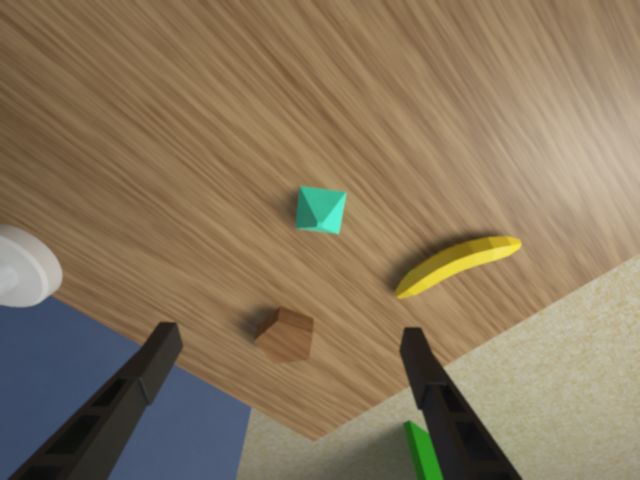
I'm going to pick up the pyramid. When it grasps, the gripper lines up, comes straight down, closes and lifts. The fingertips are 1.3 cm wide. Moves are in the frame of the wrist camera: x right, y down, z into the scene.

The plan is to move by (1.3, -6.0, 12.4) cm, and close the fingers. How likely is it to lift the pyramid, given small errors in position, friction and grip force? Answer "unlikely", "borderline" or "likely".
borderline
